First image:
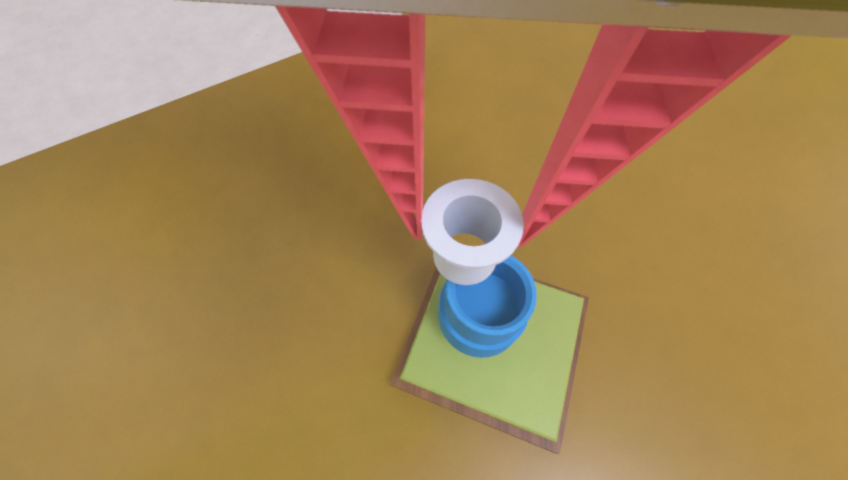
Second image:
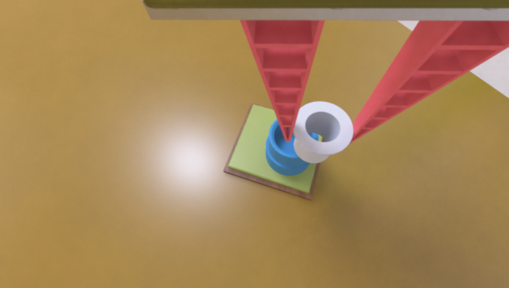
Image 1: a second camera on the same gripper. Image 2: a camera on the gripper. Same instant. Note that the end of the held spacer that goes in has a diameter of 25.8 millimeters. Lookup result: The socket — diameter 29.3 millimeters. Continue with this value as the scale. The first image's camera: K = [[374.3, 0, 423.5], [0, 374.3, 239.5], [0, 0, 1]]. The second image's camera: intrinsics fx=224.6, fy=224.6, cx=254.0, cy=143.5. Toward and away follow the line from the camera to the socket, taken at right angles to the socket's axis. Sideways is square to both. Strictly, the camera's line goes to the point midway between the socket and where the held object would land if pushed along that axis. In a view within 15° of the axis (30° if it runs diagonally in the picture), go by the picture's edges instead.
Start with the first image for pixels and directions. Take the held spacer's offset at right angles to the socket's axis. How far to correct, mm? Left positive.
-15 mm

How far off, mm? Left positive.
15 mm

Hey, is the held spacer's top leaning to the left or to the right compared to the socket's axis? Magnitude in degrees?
1 degree left

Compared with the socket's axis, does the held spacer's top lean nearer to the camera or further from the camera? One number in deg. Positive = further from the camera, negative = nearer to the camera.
0

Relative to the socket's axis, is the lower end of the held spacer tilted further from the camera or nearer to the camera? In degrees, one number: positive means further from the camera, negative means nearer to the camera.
0

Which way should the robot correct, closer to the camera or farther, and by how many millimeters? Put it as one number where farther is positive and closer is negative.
-8 mm

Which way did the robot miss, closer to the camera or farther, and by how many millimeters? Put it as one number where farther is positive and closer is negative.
+8 mm
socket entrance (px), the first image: [491, 289]
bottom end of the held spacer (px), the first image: [464, 255]
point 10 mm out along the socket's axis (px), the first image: [495, 280]
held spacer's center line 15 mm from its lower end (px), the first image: [468, 238]
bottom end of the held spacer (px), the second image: [312, 145]
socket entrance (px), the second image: [293, 134]
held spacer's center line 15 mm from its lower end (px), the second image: [317, 136]
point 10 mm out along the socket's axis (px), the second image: [295, 128]
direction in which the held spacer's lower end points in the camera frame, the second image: [0.02, 0.41, 0.91]
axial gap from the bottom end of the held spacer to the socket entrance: 7 mm
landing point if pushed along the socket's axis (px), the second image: [310, 149]
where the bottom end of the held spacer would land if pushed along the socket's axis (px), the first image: [463, 261]
